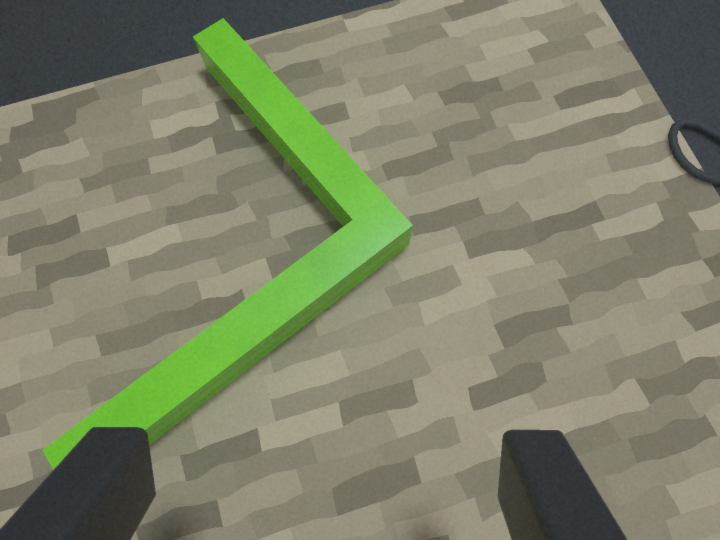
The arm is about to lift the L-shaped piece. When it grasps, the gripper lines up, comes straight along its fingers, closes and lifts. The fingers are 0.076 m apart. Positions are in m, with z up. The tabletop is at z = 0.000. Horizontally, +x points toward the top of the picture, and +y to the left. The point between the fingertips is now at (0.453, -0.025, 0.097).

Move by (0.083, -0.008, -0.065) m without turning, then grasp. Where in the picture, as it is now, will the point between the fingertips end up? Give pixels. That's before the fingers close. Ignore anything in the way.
(364, 229)

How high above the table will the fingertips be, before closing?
0.033 m

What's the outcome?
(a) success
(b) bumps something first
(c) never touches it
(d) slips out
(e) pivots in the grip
c

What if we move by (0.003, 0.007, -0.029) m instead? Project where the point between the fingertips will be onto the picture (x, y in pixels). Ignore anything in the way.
(308, 447)

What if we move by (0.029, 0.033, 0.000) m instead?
(190, 333)

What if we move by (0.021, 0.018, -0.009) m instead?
(257, 373)

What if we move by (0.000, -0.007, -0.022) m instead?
(359, 461)
